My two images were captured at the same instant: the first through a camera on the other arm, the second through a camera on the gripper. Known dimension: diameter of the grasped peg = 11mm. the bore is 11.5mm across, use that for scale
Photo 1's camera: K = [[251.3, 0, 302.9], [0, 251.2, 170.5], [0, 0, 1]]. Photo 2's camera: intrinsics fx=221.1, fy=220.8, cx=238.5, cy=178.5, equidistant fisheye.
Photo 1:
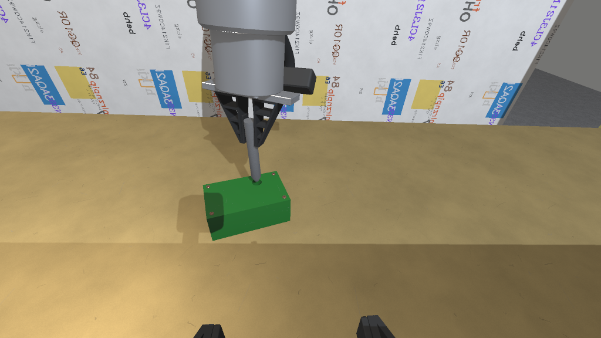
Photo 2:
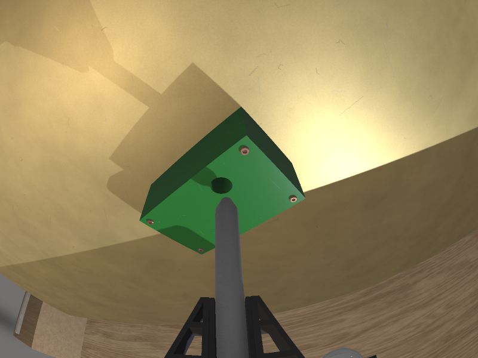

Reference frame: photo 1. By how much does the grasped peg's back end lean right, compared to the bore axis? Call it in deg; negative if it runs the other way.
-1

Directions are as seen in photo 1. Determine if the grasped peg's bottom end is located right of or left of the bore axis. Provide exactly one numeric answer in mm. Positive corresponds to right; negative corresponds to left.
0.1

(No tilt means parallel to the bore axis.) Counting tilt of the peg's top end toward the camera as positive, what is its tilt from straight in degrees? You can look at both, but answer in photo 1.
3°

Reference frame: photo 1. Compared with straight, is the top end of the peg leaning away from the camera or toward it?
Toward

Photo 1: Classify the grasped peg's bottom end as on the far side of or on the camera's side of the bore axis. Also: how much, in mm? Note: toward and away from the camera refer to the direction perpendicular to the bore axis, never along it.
4.5 mm to the camera's side

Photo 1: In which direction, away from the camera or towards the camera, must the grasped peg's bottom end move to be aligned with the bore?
away
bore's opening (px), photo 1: [256, 182]
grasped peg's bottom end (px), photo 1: [256, 180]
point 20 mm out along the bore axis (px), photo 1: [255, 168]
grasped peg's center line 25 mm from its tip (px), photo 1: [254, 163]
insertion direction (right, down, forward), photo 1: [-0.04, 0.80, 0.60]
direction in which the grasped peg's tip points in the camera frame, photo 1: [-0.03, 0.77, 0.64]
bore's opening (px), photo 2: [221, 185]
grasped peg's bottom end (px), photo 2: [226, 200]
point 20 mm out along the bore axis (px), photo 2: [221, 215]
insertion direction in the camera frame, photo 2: [-0.06, -0.65, 0.76]
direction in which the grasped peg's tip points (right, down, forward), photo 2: [-0.06, -0.69, 0.72]
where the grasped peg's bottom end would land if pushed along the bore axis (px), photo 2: [226, 191]
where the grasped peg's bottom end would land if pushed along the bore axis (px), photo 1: [257, 184]

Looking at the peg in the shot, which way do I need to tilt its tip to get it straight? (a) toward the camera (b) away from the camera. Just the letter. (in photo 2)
b

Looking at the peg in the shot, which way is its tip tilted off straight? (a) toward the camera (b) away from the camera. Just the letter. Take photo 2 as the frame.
a
